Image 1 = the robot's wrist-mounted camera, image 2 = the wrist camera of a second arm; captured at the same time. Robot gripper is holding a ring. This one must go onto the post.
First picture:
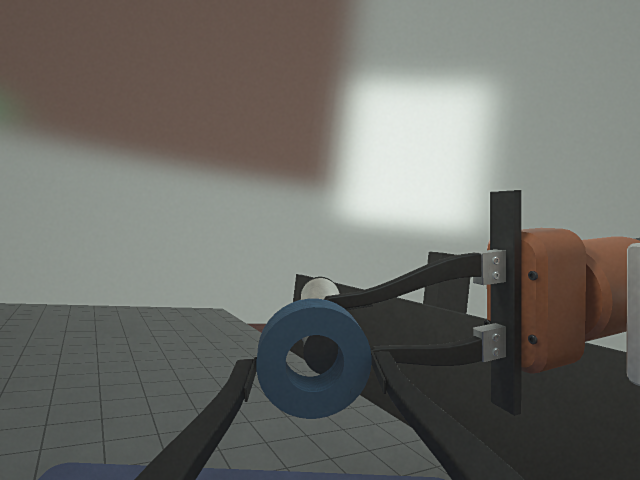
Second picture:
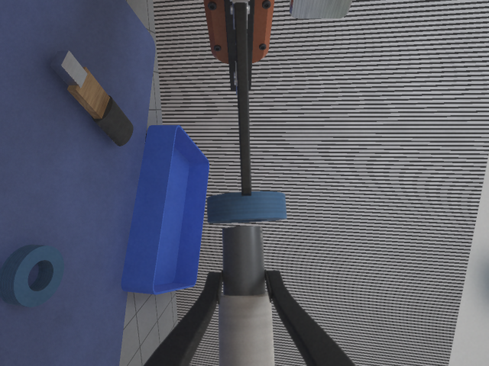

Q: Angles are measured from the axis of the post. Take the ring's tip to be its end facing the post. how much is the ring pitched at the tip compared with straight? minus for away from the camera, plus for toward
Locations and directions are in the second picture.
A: -5°
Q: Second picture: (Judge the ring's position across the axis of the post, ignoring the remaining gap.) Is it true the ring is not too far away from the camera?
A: No
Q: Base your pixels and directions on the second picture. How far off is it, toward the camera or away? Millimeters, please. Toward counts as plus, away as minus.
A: -6.6 mm
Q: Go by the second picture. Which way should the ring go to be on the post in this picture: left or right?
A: left
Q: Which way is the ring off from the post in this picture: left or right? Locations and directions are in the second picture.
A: right
